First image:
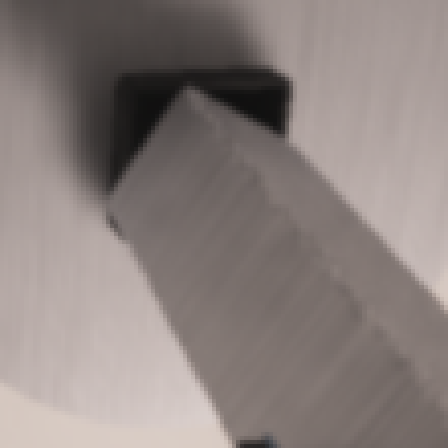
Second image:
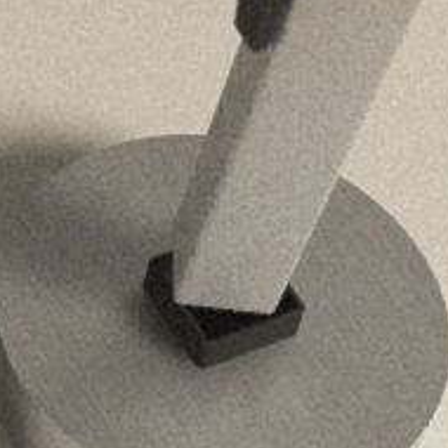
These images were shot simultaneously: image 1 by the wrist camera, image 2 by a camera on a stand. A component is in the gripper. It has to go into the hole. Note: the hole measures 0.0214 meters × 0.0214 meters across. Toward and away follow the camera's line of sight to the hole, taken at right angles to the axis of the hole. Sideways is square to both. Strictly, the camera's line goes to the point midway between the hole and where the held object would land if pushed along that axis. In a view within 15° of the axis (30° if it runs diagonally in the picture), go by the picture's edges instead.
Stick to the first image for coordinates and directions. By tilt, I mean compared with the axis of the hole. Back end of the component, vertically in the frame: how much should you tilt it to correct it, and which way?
5.8°, up
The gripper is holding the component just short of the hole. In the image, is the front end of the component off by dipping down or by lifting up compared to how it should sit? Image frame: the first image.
up
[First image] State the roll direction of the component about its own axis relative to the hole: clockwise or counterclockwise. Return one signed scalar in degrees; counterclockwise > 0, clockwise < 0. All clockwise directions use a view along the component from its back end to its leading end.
-29.6
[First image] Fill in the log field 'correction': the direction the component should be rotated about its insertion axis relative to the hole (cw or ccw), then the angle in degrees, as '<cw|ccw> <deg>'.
ccw 29.6
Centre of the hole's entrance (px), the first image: (204, 162)
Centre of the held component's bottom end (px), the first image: (201, 178)
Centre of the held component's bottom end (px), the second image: (223, 265)
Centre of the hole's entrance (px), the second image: (226, 283)
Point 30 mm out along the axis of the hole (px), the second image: (255, 191)
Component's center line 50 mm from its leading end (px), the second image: (284, 121)
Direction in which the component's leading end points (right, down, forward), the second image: [-0.02, 0.56, 0.83]
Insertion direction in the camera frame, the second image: [0.00, 0.64, 0.77]
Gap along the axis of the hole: 8 mm
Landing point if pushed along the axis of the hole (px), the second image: (216, 289)
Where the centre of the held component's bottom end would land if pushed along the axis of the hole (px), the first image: (186, 165)
